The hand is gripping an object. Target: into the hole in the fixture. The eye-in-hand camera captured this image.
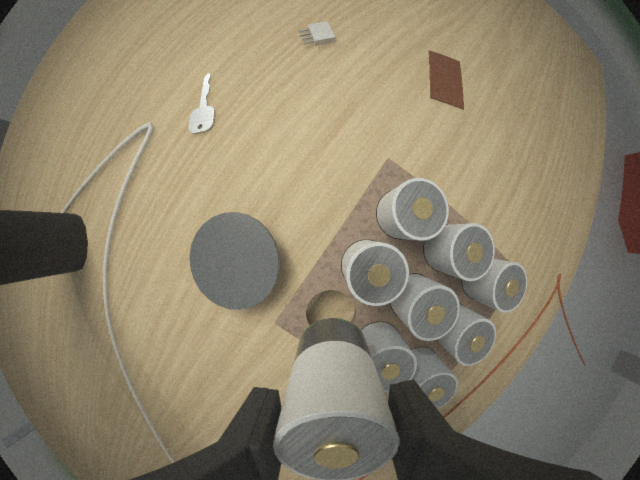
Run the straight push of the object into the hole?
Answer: Yes. It's lined up and straight, so guide it straight in.
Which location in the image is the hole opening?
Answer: (330, 314)
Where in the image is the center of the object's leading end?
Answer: (332, 348)
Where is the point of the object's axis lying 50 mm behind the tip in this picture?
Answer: (336, 453)
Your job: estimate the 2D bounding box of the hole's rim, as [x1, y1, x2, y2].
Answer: [306, 290, 355, 336]
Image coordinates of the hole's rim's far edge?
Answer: (332, 336)
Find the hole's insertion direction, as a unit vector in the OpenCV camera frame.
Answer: [0.03, -0.03, 1.00]
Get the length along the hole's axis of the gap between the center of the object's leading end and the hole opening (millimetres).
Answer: 40.2 mm
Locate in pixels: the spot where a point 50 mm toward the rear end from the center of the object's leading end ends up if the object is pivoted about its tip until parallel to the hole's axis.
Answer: (336, 453)
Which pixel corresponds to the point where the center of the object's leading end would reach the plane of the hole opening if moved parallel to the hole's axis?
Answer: (330, 314)
